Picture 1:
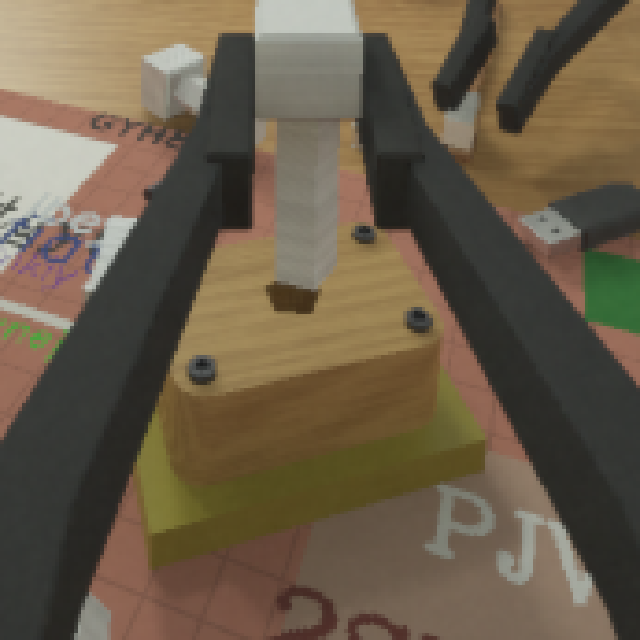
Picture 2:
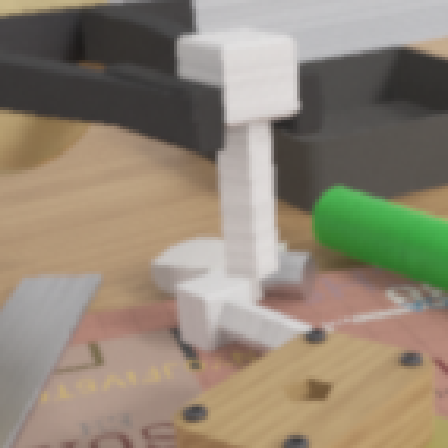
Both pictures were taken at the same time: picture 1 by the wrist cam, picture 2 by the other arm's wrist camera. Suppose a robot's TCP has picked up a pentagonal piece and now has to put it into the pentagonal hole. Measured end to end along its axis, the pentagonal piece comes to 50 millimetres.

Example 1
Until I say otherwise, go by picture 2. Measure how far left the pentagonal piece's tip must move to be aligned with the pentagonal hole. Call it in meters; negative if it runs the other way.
-0.0110
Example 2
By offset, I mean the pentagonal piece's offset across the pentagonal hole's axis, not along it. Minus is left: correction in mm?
11.0 mm
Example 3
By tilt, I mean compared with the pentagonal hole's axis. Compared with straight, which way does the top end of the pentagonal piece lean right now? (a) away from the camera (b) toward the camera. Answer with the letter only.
a
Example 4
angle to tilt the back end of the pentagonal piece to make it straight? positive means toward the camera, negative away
+2°
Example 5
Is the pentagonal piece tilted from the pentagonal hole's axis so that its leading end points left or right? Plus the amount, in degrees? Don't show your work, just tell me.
1° left
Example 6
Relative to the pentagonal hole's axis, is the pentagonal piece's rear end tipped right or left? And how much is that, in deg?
1° right
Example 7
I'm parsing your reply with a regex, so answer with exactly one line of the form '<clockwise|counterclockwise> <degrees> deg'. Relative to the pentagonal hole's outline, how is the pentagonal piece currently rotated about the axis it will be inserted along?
clockwise 18 deg
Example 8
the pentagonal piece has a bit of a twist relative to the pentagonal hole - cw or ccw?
cw
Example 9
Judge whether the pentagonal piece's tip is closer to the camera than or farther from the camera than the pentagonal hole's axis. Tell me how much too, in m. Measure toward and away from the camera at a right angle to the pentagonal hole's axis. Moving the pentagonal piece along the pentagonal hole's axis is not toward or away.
0.0165 m farther
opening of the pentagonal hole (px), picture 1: (293, 294)
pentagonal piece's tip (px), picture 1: (302, 266)
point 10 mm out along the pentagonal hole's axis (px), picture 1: (295, 252)
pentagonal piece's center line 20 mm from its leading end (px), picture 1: (304, 168)
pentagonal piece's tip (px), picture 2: (249, 270)
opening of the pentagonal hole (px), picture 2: (308, 390)
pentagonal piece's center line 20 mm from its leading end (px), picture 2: (244, 182)
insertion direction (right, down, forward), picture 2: [0.05, 0.86, 0.52]
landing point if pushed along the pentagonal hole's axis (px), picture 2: (257, 361)
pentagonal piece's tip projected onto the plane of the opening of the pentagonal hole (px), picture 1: (296, 372)
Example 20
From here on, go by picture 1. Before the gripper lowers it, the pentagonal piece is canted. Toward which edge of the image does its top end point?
Left
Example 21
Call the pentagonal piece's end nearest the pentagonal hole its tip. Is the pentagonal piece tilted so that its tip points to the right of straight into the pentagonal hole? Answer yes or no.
yes
